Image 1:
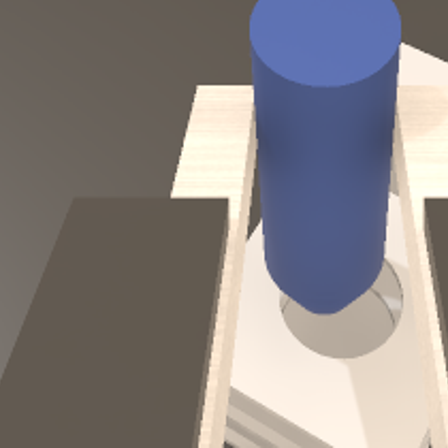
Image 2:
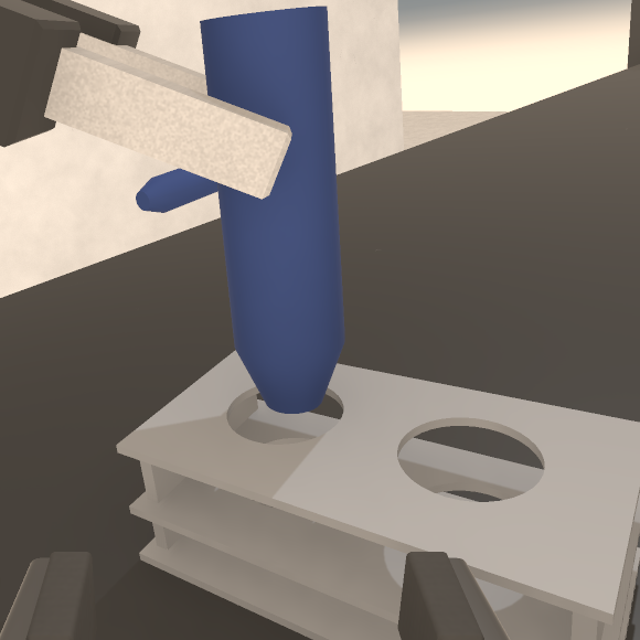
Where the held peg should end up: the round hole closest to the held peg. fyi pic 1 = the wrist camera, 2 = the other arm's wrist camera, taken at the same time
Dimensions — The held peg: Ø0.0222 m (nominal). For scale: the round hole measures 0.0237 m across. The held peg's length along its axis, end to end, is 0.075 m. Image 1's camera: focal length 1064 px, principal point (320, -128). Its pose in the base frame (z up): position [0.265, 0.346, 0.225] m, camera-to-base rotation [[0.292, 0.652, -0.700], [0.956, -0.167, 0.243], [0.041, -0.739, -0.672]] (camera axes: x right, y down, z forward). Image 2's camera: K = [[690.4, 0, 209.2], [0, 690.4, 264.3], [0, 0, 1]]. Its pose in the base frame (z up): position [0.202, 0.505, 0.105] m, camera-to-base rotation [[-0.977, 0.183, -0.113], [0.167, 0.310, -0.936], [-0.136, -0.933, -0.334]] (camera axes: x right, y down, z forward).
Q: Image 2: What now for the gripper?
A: Tilt the held peg's top 2 deg closer to the camera, pivoting on its tip. Shift the held peg 2.2 mm left and 3.1 mm closer to the camera. Then slide it straight in.
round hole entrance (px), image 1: (341, 296)
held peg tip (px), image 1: (324, 285)
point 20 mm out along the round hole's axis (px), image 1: (347, 243)
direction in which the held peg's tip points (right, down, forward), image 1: [0.00, 0.76, 0.66]
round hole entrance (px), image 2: (284, 409)
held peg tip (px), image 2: (293, 399)
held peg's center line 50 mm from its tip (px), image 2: (274, 159)
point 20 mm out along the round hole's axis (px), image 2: (274, 320)
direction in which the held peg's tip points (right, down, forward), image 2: [0.11, 0.95, 0.30]
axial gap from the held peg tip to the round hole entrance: 0.4 mm
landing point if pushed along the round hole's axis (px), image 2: (294, 400)
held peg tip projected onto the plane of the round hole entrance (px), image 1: (324, 286)
